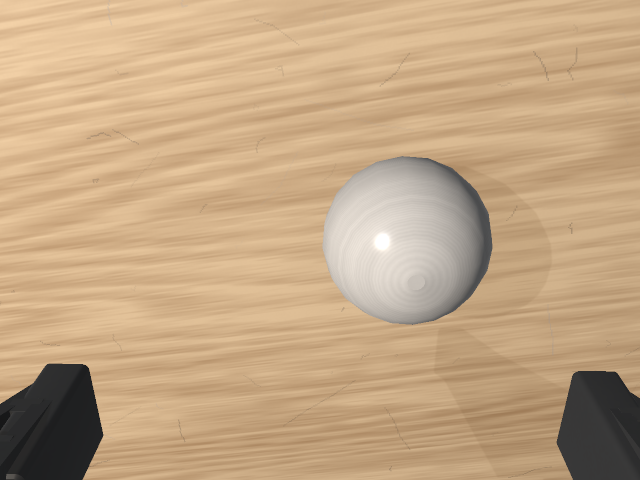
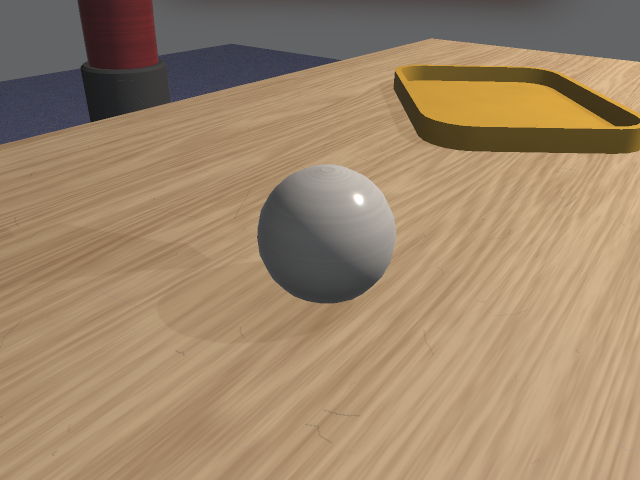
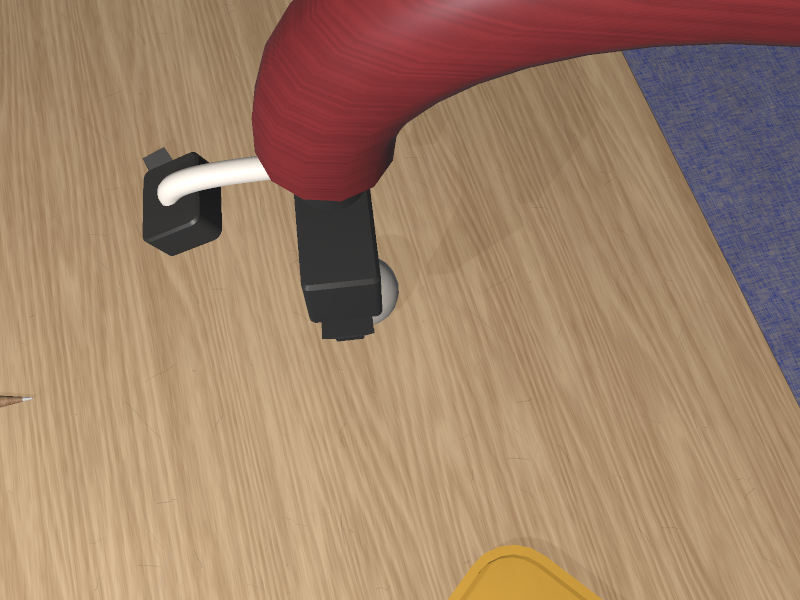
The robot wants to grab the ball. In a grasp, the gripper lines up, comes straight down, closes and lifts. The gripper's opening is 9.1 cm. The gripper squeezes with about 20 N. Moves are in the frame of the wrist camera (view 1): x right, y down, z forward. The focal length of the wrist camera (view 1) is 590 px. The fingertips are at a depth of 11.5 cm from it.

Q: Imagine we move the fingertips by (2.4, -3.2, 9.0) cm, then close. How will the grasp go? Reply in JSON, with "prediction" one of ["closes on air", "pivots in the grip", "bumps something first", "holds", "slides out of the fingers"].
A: {"prediction": "holds"}
